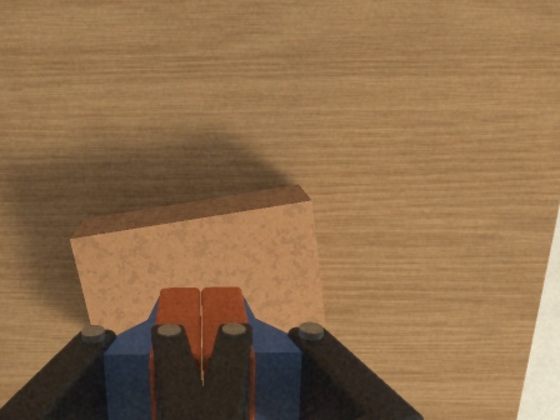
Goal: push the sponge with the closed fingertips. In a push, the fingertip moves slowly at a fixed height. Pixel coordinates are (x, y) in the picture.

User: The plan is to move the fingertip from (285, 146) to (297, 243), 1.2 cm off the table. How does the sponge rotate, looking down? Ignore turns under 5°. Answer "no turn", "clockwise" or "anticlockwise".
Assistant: clockwise

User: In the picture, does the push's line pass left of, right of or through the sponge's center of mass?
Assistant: Right of it

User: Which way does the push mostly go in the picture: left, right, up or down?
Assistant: down
